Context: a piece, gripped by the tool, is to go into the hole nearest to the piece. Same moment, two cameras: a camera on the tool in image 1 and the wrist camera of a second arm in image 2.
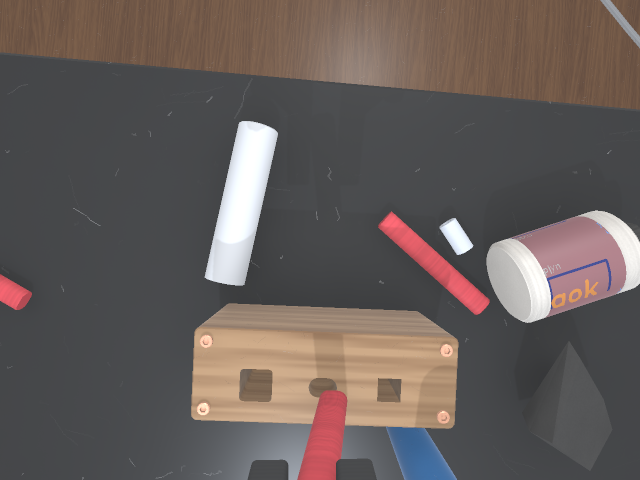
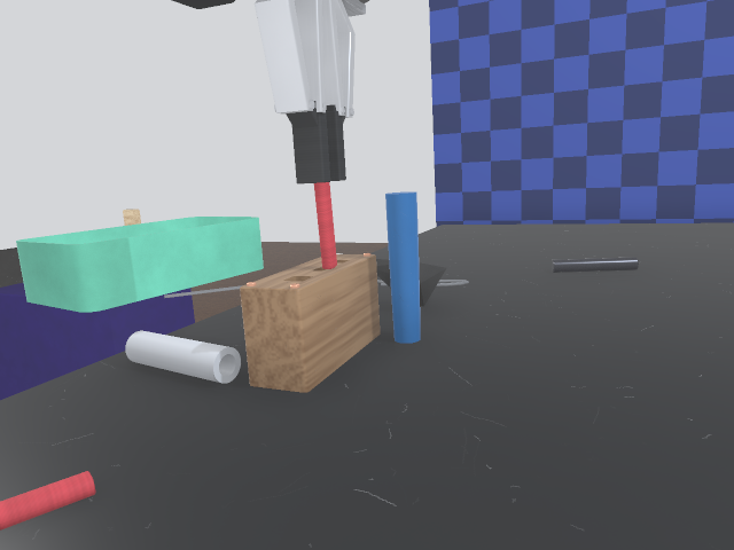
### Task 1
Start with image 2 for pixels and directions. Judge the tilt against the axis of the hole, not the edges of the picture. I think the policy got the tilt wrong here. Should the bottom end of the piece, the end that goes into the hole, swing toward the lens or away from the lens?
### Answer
toward
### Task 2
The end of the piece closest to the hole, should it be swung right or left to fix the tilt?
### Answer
It should be swung left.
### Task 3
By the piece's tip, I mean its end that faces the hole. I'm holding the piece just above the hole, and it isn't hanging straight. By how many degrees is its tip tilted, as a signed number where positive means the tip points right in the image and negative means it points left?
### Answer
2°
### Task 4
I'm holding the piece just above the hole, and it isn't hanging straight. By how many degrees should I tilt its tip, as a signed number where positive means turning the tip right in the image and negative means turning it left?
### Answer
-2°
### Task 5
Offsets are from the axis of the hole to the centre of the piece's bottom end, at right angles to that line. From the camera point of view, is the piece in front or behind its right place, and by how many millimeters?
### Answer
Behind, 2.0 mm
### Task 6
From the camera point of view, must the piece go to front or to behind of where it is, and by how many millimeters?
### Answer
To front, 2.0 mm
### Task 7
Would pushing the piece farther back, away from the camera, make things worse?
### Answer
Yes
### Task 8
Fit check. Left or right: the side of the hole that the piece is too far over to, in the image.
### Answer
Right
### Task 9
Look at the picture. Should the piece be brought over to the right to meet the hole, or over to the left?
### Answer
left
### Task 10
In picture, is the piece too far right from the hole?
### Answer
Yes
